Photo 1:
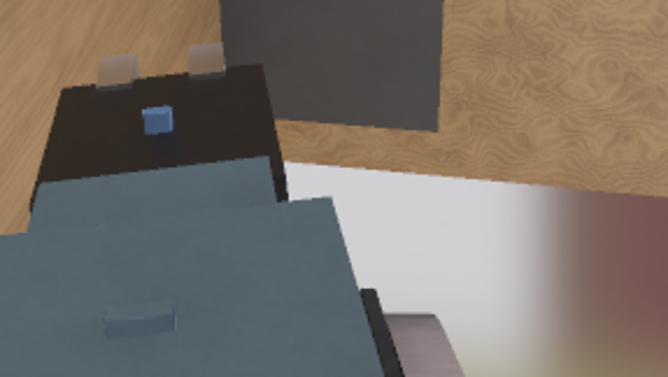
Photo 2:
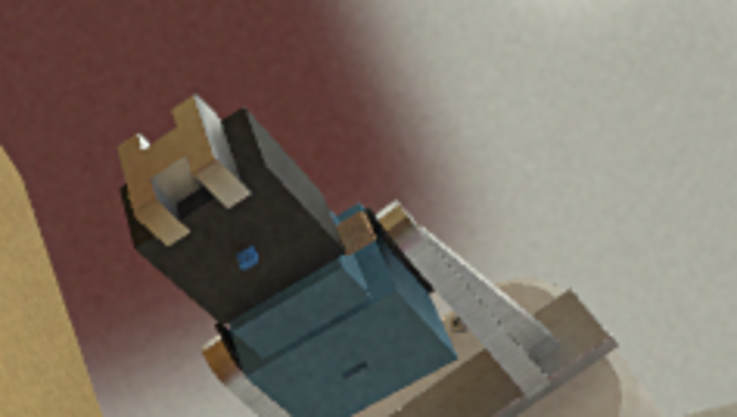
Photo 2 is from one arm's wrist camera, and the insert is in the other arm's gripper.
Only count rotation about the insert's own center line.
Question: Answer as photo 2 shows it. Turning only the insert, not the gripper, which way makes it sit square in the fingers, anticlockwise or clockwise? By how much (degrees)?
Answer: 9° anticlockwise
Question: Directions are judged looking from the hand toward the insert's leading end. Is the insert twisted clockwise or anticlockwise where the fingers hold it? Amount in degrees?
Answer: 9° anticlockwise
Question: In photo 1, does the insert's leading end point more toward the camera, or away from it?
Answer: Away
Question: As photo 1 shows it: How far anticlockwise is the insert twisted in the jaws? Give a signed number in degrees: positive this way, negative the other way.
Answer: 9
